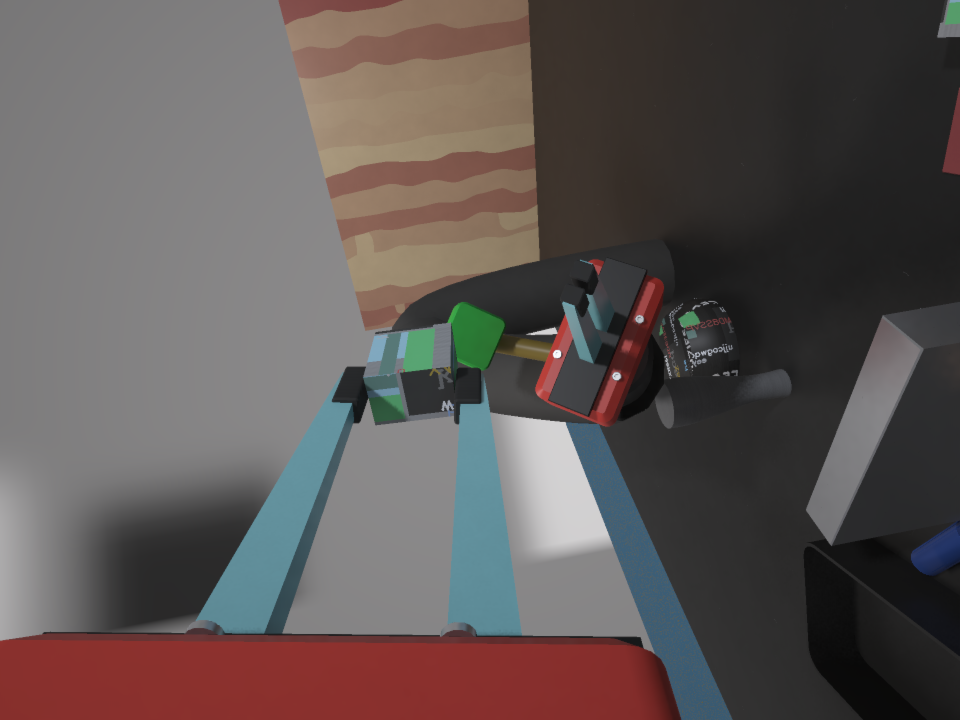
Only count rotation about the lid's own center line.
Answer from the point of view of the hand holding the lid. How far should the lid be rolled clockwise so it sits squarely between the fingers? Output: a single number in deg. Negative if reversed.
+8
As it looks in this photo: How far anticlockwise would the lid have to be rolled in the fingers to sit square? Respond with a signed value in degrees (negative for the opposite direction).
-8
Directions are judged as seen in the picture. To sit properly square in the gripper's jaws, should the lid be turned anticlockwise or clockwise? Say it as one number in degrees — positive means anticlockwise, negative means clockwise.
-8
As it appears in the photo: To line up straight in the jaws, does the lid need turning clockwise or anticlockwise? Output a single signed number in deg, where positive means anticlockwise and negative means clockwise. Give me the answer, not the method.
-8
